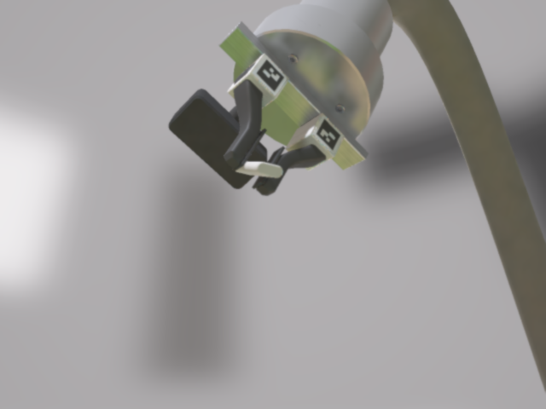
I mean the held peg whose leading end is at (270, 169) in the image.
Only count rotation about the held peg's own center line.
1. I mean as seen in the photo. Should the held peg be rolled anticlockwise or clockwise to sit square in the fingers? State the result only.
clockwise
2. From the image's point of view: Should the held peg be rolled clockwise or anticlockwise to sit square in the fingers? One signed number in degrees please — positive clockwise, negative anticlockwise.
29
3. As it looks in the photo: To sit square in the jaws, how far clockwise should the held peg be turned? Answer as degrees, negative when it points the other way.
29
